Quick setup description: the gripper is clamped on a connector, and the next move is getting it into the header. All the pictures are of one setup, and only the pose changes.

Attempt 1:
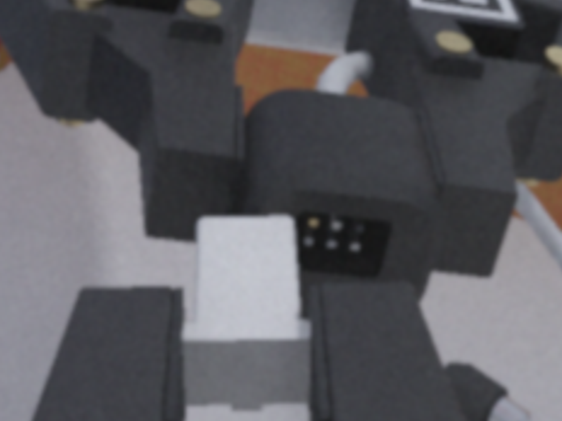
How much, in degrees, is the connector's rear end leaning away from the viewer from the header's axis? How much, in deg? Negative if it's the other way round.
0
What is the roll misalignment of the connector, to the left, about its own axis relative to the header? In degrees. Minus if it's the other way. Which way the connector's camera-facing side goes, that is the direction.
10
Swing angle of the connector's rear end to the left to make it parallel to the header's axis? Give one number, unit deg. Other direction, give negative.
0
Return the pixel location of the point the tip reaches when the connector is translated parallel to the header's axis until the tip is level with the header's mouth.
[245, 243]

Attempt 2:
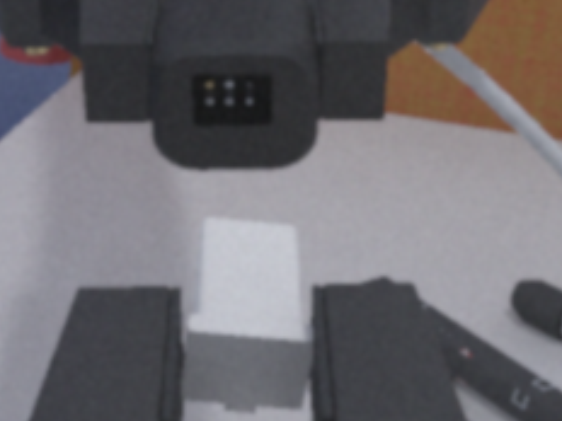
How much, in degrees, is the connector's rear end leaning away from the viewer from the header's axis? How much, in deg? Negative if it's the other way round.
-3
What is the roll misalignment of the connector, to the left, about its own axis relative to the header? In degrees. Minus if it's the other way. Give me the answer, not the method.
-8
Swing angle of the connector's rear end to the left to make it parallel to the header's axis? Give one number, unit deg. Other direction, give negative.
0
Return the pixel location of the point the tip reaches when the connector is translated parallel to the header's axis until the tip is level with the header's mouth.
[244, 105]
